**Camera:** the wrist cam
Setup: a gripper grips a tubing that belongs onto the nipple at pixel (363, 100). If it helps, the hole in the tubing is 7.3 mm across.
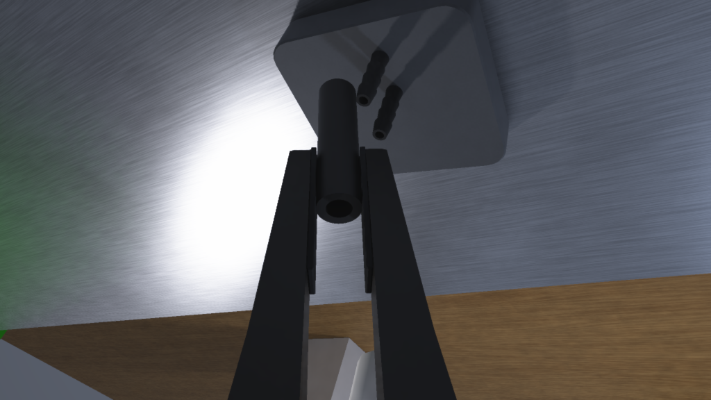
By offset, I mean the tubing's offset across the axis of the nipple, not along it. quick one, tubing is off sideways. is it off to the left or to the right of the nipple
to the left
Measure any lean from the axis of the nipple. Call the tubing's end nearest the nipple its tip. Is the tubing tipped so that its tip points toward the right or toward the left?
Its tip points toward the left.
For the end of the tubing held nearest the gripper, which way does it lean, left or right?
right
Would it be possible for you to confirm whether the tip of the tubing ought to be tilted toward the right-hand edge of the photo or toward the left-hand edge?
It ought to be tilted toward the right-hand edge.
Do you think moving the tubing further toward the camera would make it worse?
Yes
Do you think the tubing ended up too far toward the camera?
Yes
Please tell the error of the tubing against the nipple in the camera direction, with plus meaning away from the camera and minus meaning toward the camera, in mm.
-3.3 mm
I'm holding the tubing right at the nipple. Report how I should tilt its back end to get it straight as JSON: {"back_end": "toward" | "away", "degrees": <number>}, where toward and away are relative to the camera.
{"back_end": "away", "degrees": 9}
